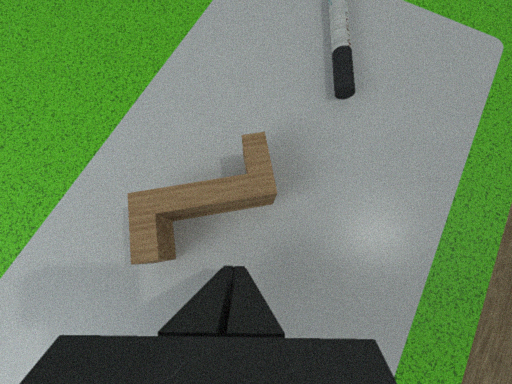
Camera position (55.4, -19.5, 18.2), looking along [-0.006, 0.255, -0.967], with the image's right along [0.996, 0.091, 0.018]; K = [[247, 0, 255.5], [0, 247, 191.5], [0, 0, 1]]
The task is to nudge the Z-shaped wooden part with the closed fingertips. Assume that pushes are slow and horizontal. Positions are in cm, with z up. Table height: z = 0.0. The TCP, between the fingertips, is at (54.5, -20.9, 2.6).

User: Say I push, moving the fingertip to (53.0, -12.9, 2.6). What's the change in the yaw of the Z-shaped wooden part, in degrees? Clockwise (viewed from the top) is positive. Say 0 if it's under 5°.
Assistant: -37
